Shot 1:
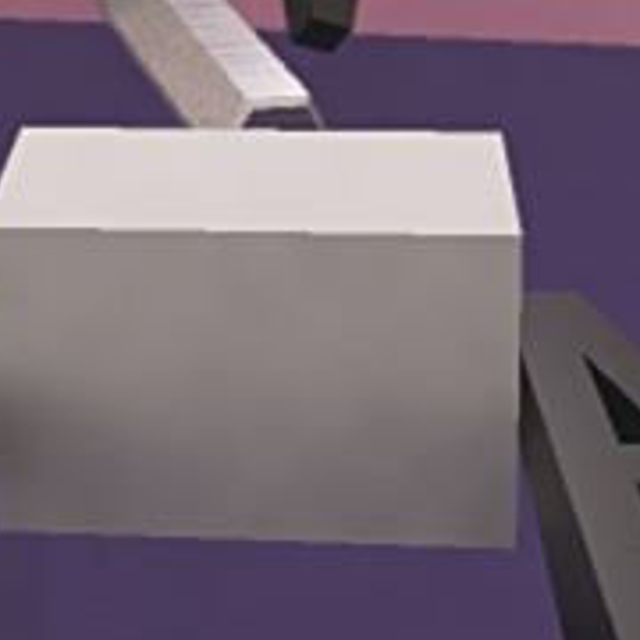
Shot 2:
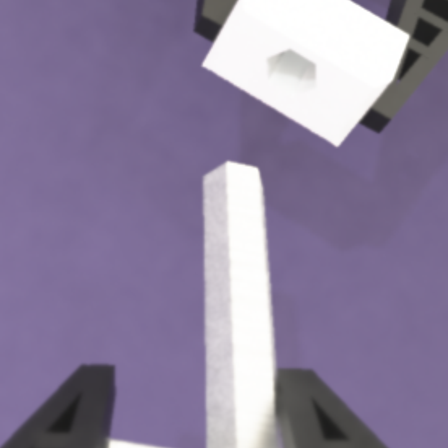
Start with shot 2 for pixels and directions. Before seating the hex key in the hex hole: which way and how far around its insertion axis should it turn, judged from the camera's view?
clockwise 5°

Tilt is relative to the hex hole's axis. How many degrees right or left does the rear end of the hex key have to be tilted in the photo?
22° left.

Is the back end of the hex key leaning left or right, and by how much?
Right, 22°

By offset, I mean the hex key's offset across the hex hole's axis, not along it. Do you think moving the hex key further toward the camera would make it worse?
No
